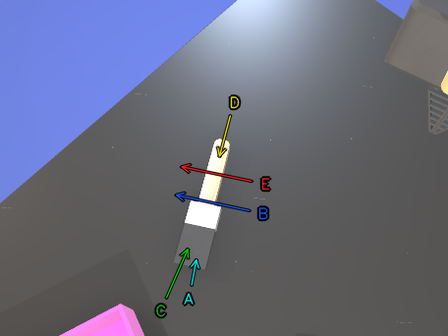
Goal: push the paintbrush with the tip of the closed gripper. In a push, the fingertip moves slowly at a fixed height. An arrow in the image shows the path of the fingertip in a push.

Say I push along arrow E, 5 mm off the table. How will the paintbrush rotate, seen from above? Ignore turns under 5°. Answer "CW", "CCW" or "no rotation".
CCW

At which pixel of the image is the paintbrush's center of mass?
[205, 208]

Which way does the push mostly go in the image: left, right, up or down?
left
